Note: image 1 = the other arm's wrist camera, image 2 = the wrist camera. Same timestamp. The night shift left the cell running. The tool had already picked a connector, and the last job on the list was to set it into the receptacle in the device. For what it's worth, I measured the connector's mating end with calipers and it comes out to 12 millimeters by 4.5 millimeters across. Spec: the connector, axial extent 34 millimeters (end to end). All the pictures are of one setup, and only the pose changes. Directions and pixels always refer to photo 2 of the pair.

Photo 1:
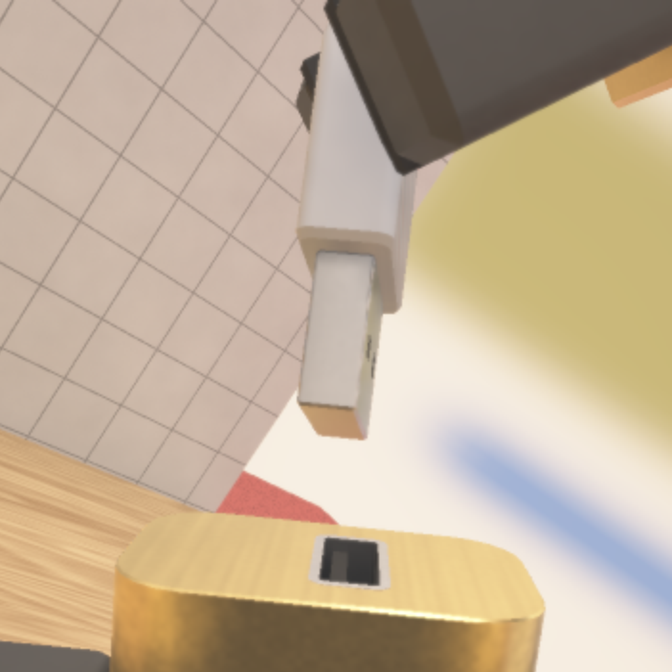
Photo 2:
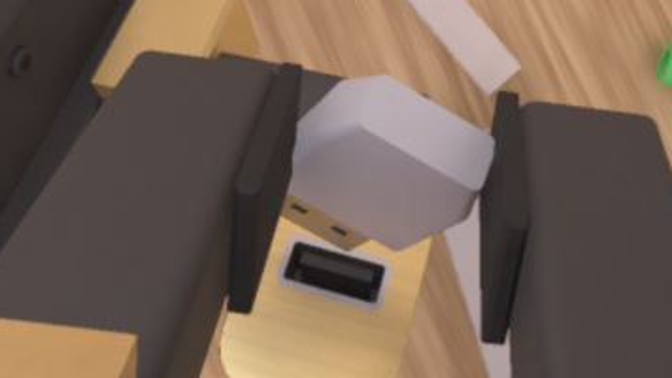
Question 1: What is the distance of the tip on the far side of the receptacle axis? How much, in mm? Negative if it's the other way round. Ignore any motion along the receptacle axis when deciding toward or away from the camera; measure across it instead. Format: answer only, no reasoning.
3.6
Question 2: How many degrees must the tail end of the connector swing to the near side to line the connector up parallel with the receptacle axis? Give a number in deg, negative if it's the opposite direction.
-8
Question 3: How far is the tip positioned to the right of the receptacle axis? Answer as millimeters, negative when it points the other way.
-2.7
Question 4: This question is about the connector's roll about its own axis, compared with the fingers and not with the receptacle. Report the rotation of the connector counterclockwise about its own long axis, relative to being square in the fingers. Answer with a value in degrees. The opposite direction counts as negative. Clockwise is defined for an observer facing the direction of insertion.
-16
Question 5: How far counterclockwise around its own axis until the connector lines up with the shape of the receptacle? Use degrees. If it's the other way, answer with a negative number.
7

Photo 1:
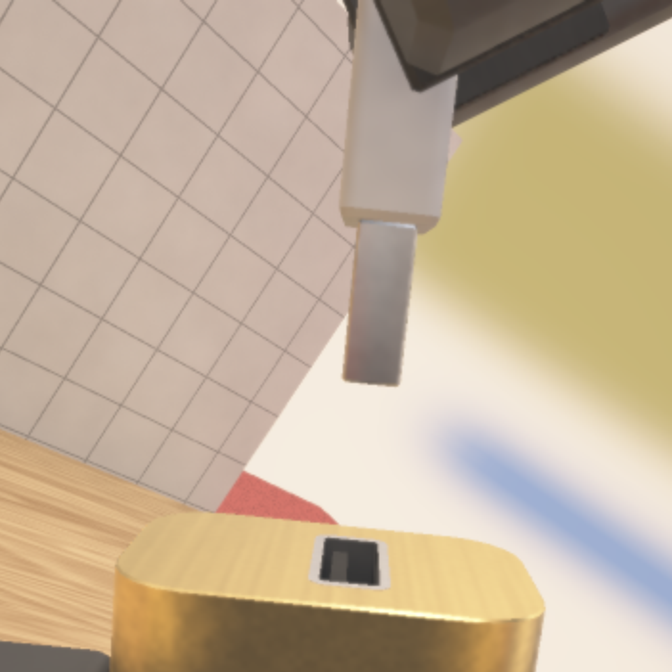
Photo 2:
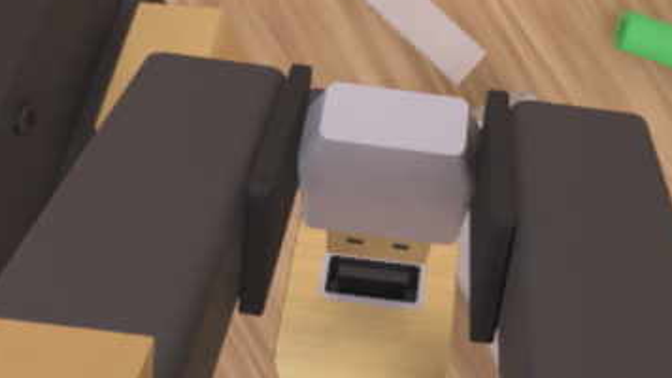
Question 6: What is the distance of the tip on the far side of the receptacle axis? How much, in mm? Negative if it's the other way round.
0.0
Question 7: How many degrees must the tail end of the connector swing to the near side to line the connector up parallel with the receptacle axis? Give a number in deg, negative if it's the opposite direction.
0
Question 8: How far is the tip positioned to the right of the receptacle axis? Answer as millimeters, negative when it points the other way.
0.0
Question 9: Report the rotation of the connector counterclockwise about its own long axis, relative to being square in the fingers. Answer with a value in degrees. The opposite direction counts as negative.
0
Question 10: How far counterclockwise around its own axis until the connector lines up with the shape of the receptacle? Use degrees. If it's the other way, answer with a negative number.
0

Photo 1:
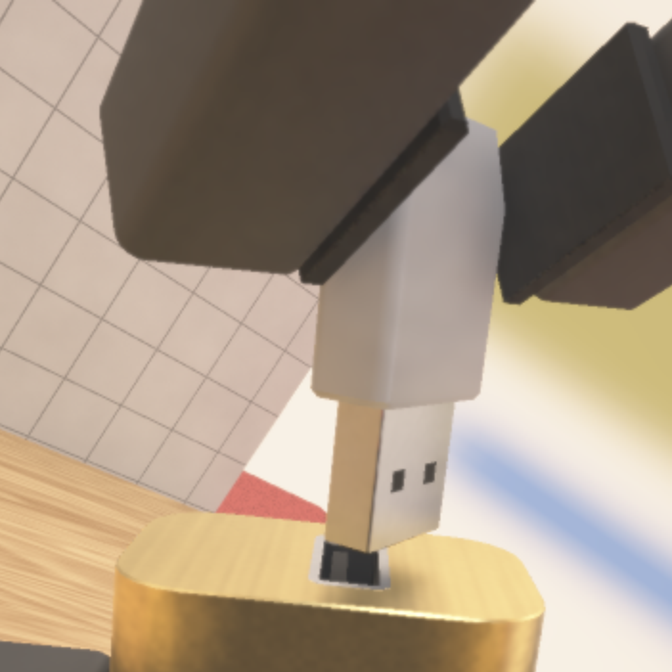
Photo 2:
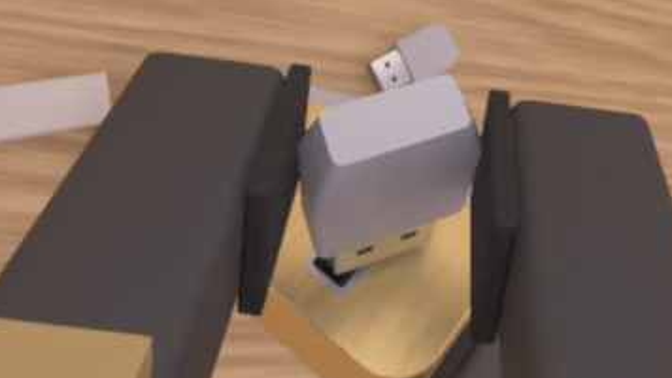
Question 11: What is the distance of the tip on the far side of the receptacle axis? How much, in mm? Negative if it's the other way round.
-1.2
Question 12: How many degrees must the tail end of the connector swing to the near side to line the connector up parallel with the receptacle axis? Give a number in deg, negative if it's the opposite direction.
0
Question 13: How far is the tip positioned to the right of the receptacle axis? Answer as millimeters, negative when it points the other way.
2.4
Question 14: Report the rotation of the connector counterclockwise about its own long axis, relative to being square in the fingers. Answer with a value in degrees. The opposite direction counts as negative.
26
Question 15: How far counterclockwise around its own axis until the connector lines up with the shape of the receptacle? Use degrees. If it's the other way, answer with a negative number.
33

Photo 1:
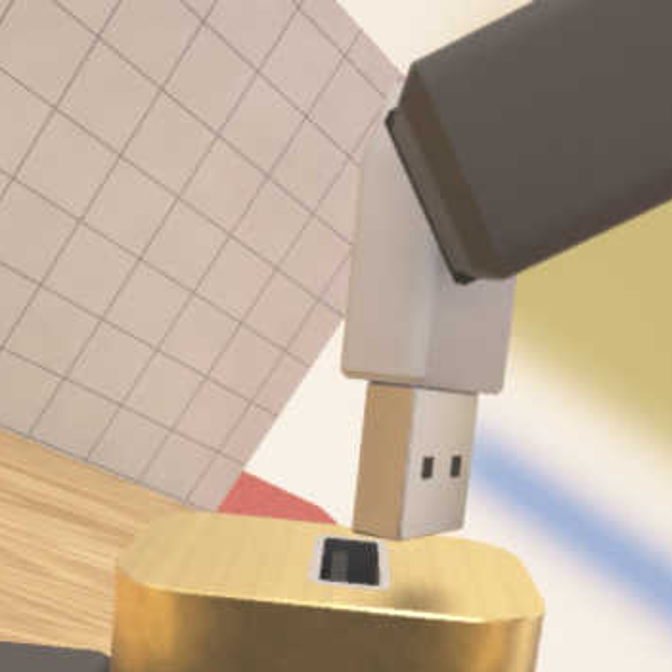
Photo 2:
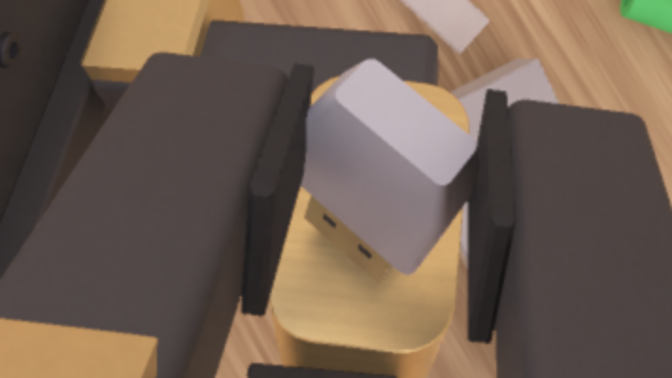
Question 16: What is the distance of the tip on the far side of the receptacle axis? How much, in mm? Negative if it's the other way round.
-4.5
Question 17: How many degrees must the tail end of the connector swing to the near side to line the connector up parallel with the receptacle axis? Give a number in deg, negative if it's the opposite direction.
0
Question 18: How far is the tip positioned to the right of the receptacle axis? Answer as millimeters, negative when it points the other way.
-2.4
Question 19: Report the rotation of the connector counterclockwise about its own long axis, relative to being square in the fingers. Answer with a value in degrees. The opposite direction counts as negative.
-31
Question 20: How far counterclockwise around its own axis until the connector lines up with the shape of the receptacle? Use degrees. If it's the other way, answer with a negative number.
31

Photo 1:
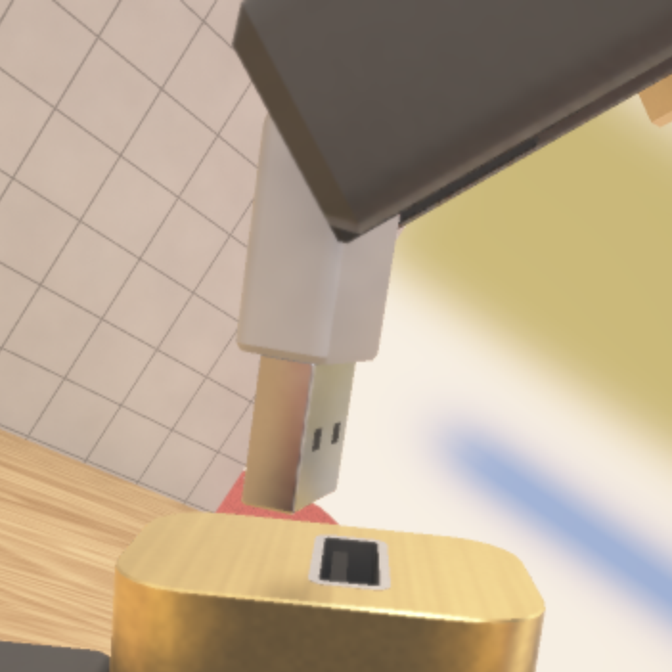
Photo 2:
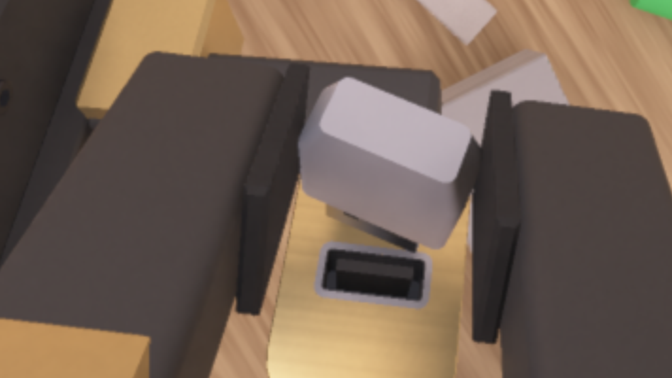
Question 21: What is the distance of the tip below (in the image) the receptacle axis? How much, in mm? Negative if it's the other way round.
-5.5
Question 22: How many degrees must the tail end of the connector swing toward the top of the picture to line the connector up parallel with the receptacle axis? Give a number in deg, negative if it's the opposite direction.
3
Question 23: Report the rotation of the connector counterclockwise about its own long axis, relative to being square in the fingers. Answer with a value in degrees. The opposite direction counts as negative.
-15
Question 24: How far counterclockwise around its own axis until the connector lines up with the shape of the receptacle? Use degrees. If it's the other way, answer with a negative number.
15

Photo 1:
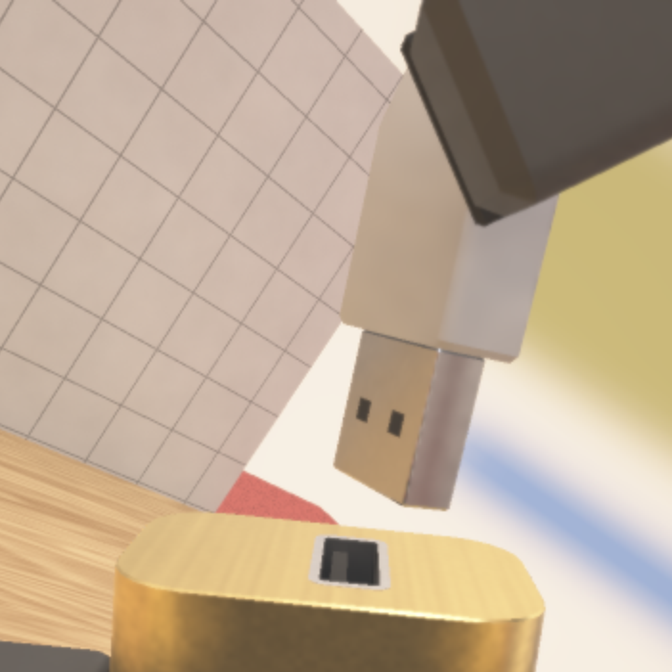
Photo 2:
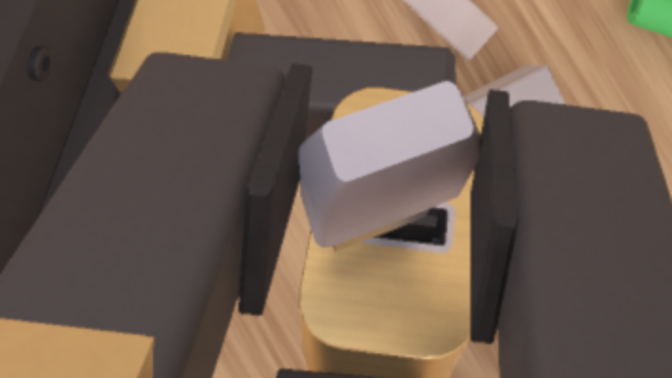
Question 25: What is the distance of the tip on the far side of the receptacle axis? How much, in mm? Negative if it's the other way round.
-2.4
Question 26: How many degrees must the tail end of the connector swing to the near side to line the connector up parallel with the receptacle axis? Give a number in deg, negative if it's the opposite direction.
-6
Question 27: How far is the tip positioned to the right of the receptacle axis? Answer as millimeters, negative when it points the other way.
-3.2
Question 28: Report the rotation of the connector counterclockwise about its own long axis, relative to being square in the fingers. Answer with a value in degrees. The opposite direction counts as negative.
28
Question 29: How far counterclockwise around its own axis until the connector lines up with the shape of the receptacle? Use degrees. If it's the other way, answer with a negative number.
-28
